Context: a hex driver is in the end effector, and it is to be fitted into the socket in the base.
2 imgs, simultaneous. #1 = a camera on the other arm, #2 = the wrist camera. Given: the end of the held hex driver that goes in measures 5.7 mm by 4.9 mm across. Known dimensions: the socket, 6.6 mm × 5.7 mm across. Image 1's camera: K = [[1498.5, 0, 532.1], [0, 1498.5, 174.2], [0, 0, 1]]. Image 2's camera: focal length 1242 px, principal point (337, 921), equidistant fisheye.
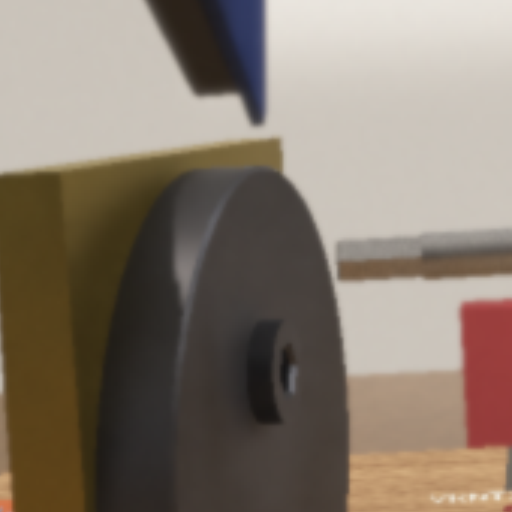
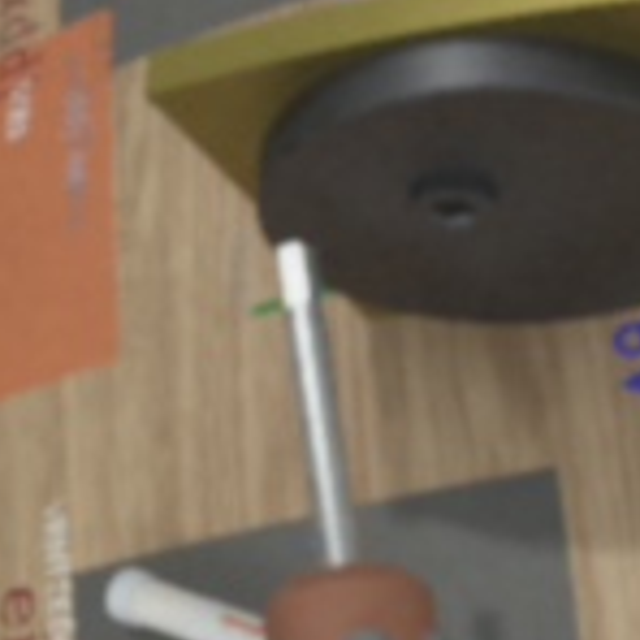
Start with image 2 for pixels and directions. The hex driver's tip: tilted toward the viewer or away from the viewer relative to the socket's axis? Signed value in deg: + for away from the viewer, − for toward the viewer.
+4
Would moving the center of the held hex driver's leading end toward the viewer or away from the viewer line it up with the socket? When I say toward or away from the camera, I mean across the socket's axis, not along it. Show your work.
Image 2: tip at (294, 252), socket at (453, 212)
Image 1: tip at (338, 261), socket at (288, 371)
Let g be the gap along the axis, d the offset away from image 2's camera, and s the offset to the right in image 2
s ≈ -22.7 mm
In image 2 it looks 5.5 mm out along the axis: 0.86 g + 0.5 d + 0.03 s = 5.5
In image 1 it looks -12.7 mm across the axis (down is positive): 0.98 d + 0.18 s = -12.7
Solving: g = 12.3 mm, d = -8.8 mm
Final answer: Away
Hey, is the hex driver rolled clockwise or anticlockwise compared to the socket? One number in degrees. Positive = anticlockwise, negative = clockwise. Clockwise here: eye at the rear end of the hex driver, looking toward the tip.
-6
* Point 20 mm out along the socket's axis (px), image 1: (437, 366)
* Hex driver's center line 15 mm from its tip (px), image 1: (464, 253)
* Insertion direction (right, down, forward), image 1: [-0.99, 0.04, 0.12]
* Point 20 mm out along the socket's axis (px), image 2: (454, 328)
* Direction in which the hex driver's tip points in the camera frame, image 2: [-0.13, -0.99, 0.02]
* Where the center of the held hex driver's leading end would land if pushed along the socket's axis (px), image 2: (297, 180)
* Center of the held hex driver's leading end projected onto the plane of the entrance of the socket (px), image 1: (237, 265)
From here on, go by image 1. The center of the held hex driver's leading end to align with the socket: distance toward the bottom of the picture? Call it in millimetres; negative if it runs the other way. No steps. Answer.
+13.4
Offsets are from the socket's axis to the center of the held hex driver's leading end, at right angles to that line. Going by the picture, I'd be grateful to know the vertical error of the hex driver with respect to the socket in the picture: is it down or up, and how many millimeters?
Up, 13.4 mm
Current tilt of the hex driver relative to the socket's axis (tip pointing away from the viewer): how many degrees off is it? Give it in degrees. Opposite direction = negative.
-9
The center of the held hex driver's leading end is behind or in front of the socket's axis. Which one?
In front
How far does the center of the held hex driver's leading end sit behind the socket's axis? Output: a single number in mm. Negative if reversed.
-20.4
